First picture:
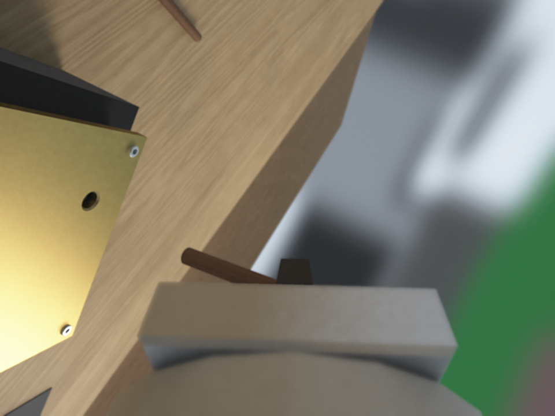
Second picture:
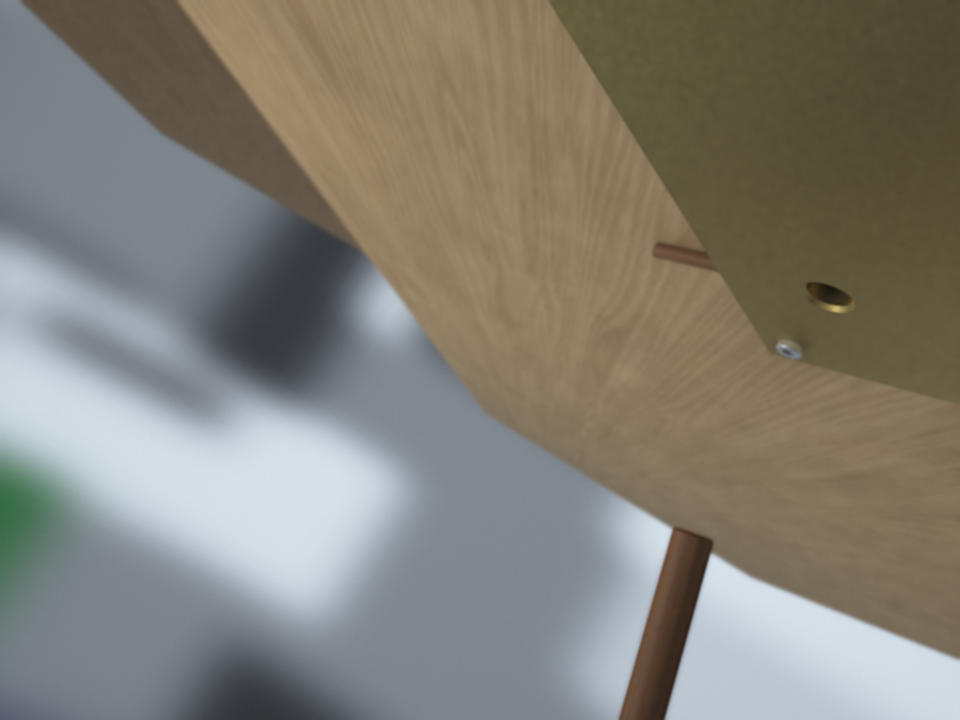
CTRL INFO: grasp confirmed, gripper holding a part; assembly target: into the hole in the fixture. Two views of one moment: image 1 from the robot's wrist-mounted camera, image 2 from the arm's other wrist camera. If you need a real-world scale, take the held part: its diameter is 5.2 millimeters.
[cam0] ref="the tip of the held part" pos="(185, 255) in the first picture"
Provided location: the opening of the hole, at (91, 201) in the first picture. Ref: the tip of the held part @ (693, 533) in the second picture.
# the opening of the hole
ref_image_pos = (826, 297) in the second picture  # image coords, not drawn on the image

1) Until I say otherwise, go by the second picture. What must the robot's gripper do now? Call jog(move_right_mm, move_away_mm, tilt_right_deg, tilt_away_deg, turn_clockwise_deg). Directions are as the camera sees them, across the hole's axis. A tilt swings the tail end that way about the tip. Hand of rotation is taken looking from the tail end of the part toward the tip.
jog(0.0, 0.1, -13, -7, 0)
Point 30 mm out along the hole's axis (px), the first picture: (167, 244)
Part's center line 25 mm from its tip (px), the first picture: (259, 283)
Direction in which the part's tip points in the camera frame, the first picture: [-0.89, -0.26, 0.37]
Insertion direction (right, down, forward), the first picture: [-0.87, -0.44, 0.20]
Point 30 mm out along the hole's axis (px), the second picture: (719, 487)
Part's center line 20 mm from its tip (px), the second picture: (650, 688)
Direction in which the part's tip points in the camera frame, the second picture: [0.31, -0.95, 0.10]
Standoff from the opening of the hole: 3.68 cm
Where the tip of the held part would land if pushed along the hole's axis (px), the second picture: (826, 297)
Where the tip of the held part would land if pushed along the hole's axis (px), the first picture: (90, 201)
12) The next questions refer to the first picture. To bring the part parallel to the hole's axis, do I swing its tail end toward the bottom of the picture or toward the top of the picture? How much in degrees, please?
Down, 7.3°
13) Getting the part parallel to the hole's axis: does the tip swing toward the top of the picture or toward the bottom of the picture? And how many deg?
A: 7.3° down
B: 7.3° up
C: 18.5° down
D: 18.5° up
B
